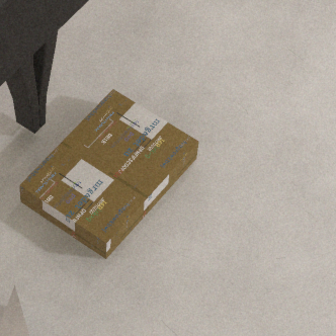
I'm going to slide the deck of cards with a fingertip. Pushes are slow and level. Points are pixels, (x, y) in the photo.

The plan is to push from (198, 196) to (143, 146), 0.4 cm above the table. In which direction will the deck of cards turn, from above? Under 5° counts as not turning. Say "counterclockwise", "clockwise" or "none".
counterclockwise
